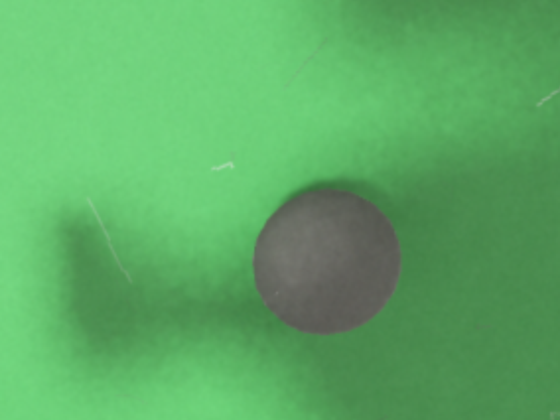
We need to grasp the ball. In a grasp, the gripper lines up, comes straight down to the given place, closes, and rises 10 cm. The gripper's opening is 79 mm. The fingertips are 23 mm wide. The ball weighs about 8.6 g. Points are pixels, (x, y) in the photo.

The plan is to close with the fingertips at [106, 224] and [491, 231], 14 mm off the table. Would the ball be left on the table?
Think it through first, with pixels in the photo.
Way in: clear.
The fingers overlap it by 16 mm from their tips.
Width at the pads: 29 mm
Once gripped, the pads press on it head-on.
Weight: about 8.6 g
Center of mass: [325, 263], 5 mm horizontally from the middle of where it's gripped
The pads can hold that.
Answer: No.
